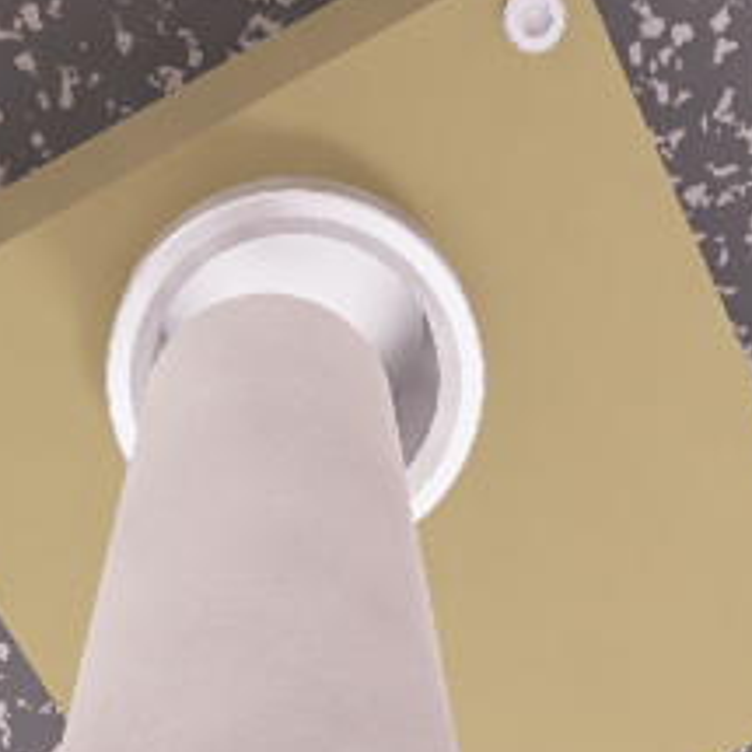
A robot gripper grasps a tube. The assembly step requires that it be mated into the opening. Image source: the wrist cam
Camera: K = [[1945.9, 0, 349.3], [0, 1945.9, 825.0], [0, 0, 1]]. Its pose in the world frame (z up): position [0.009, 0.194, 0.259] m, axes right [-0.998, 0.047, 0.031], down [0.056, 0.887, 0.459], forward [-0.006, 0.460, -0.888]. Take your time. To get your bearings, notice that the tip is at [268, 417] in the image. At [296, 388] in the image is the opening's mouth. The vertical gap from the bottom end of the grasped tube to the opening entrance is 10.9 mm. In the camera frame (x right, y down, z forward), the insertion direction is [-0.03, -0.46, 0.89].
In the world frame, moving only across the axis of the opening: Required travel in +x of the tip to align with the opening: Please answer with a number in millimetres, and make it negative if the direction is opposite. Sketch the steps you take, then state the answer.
Move right ≈ 2.5 mm, along [-1.00, 0.05, 0.00]
Move down in the image ≈ 0.1 mm, along [0.05, 1.00, 0.00]
x: 2.5 × -1.0 + 0.1 × 0.05 = -2.5 mm
Final answer: -2.5
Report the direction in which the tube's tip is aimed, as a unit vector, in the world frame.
[0.00, 0.00, -1.00]
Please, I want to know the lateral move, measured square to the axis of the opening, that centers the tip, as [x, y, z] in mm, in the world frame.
[-2.5, 0.2, 0.0]
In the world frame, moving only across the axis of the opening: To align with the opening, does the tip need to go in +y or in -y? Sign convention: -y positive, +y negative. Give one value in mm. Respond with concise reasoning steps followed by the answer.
Move right ≈ 2.5 mm, along [-1.00, 0.05, 0.00]
Move down in the image ≈ 0.1 mm, along [0.05, 1.00, 0.00]
y: 2.5 × 0.05 + 0.1 × 1.0 = 0.2 mm
Final answer: -0.2
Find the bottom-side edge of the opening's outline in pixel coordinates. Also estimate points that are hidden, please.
[297, 527]
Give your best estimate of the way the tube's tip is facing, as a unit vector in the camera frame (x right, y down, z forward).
[-0.03, -0.46, 0.89]
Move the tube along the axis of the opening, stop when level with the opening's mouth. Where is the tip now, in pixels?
[269, 386]
